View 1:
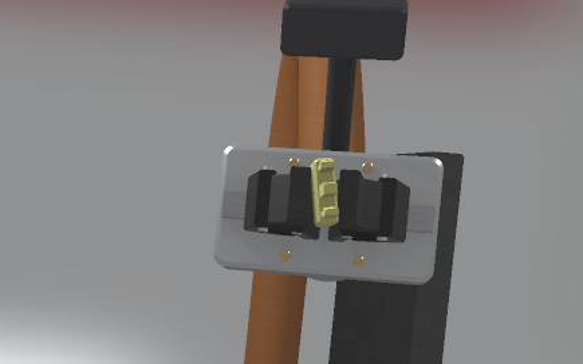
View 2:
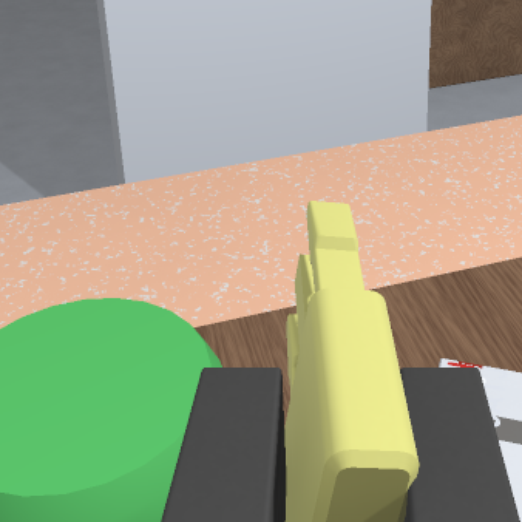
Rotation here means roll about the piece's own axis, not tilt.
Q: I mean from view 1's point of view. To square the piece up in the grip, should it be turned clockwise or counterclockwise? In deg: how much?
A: 9.5° clockwise

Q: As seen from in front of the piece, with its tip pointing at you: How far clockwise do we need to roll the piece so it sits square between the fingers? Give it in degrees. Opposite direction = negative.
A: 9.5

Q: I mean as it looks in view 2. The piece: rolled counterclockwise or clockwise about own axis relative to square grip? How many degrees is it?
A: 9.5° clockwise

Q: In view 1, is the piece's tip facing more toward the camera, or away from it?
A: Toward
